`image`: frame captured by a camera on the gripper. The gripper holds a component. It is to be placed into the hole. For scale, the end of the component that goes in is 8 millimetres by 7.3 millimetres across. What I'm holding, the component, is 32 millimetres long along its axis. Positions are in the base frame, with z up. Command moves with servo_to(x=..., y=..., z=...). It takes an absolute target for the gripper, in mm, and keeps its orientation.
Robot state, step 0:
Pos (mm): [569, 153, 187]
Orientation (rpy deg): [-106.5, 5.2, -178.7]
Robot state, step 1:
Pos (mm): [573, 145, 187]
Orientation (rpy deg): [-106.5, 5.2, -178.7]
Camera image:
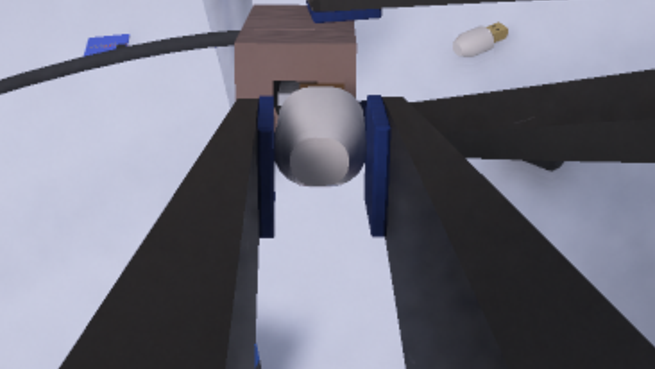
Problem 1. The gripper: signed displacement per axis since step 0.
[4, -8, 0]

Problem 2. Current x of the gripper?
573
